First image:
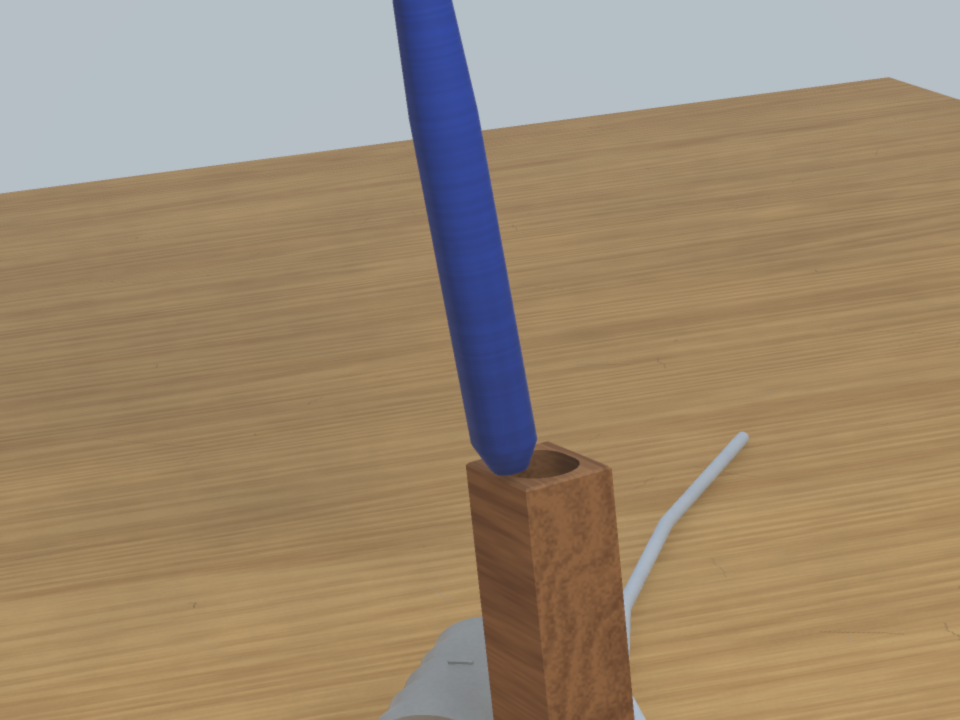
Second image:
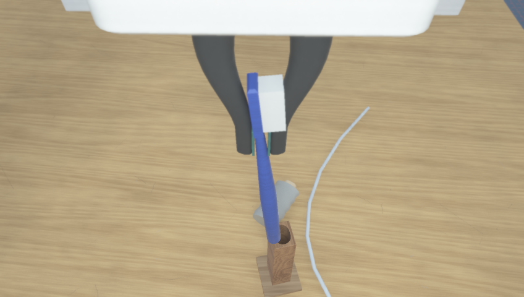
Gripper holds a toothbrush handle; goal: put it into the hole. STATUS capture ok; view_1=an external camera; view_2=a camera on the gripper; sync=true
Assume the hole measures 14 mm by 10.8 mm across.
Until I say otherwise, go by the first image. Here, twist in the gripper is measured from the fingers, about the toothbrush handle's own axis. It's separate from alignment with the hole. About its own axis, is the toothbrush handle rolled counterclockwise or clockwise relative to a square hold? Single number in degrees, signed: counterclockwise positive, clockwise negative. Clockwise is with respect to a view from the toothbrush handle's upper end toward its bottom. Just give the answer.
2

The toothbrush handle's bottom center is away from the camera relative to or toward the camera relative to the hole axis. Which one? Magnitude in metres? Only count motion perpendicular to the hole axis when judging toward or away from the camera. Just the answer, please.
0.0045 m toward

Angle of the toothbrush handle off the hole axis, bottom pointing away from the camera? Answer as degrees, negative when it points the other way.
3

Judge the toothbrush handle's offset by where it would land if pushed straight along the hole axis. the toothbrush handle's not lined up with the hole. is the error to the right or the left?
to the left

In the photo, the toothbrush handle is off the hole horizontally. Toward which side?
The left side

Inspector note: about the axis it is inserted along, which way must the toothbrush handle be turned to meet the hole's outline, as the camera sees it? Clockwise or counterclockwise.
counterclockwise

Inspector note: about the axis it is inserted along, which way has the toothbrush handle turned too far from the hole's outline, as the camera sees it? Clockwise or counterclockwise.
clockwise

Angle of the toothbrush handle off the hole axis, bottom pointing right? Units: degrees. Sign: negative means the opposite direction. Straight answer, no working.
4

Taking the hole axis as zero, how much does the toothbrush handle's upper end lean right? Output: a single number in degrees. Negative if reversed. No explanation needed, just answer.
-4
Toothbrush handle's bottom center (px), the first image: [508, 466]
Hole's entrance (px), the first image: [537, 464]
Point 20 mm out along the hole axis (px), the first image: [524, 333]
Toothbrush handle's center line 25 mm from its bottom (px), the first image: [478, 303]
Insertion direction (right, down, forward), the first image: [0.10, 0.96, 0.26]
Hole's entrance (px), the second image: [281, 234]
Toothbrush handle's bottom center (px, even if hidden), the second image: [274, 237]
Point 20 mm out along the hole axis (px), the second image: [283, 219]
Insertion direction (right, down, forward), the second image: [0.00, 0.65, 0.76]
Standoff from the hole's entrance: 0.0015 m
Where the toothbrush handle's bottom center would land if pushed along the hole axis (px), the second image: [273, 238]
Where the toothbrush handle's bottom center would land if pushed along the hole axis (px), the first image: [509, 476]

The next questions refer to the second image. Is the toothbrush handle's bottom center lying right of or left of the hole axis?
Left

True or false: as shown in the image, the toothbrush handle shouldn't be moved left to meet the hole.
True

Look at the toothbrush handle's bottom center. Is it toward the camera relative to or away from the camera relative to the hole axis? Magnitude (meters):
0.0037 m toward

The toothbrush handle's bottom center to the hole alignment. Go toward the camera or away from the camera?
Away
